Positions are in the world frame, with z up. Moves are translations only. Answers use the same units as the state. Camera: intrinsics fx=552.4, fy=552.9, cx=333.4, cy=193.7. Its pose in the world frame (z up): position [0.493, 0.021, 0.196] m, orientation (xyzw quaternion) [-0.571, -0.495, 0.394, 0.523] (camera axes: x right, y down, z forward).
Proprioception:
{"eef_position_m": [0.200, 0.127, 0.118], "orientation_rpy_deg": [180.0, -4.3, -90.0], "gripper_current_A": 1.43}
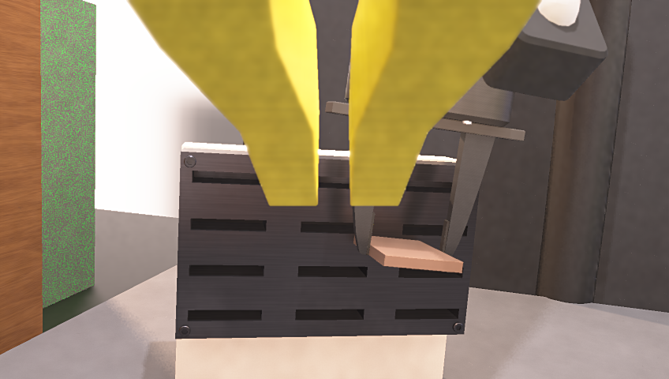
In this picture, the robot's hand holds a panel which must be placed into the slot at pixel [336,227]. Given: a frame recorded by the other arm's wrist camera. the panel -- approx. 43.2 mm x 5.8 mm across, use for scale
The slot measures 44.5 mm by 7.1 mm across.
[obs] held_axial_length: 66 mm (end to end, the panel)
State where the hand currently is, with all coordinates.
[0.200, 0.127, 0.118]

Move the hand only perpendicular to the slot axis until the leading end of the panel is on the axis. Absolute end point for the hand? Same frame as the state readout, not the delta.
[0.200, 0.094, 0.126]

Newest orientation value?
[180.0, -4.3, -90.0]

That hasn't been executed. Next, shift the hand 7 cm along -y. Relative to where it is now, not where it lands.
[0.000, -0.070, 0.000]
